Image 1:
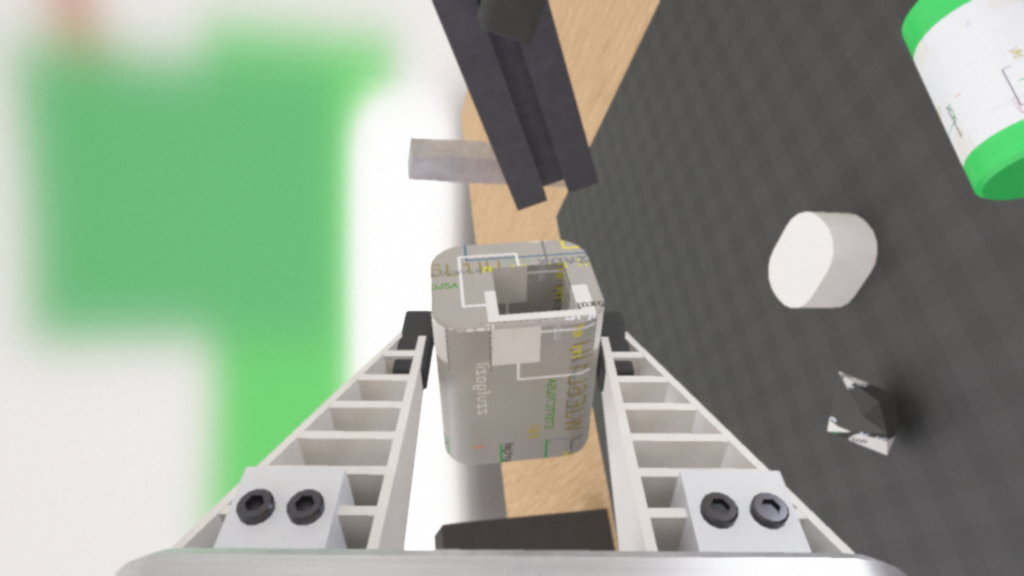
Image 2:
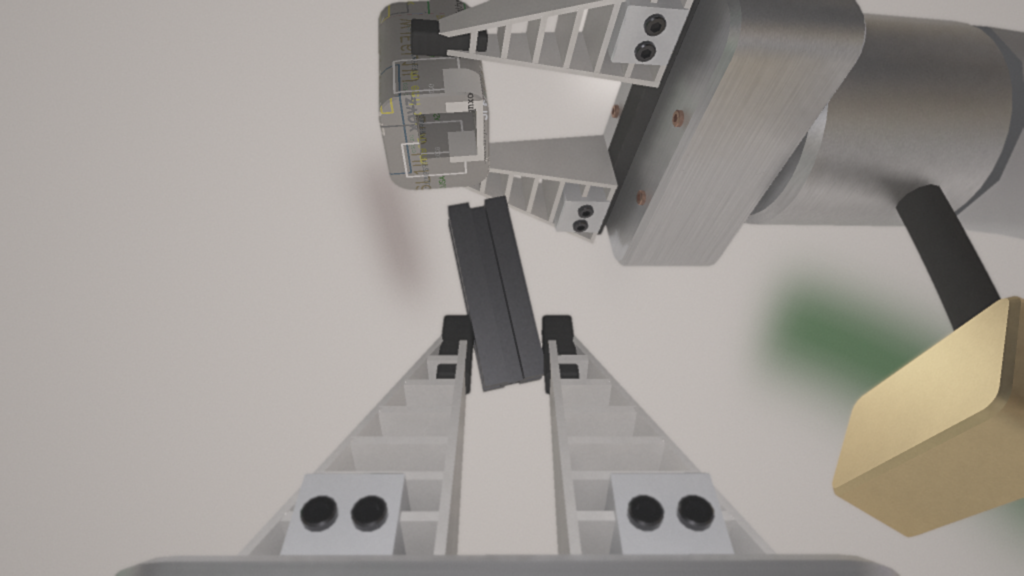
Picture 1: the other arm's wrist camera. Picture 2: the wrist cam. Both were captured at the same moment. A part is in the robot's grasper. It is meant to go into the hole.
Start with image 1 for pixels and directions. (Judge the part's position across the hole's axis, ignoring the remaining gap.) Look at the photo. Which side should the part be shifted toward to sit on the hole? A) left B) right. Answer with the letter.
A
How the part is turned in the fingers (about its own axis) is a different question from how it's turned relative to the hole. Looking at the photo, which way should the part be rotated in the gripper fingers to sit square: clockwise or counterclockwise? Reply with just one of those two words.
counterclockwise
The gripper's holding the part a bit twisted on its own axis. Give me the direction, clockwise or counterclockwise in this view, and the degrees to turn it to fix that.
Counterclockwise, 4°
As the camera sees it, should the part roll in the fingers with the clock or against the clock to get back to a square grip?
against the clock
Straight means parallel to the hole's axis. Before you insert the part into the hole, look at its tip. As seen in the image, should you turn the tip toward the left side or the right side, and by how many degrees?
The left side, 18 degrees
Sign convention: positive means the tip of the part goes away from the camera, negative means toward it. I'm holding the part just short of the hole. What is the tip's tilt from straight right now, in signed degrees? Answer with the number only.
10
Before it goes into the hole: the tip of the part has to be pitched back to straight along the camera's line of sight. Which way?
Toward the lens
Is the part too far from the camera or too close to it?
Too close to the camera, by 5.2 mm.
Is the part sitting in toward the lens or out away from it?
in
